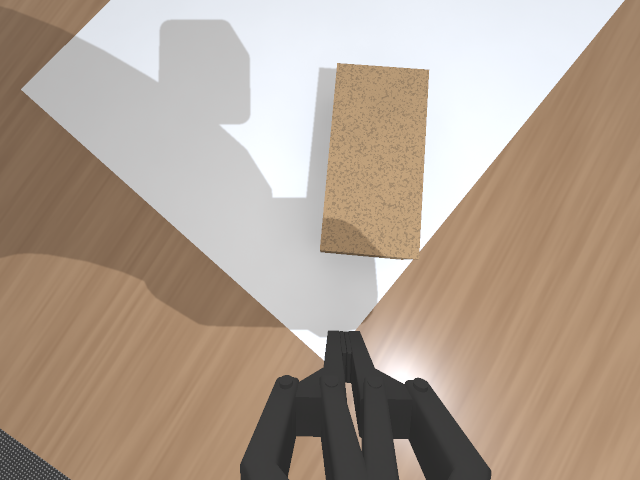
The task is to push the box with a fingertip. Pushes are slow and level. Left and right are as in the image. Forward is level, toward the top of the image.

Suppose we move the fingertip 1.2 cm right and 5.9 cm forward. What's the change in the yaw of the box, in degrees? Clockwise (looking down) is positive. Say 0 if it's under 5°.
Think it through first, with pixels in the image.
The push goes from (343, 344) to (365, 226).
In the image, it goes mostly up.
The center of mass is at (371, 167).
The push's line passes through the center of mass.
Pushing up, through the center of mass, slides it with almost no turn.
Answer: 0

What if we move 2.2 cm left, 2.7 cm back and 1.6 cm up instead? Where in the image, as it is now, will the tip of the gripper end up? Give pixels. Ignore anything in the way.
(292, 427)

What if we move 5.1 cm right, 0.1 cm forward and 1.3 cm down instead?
(435, 335)
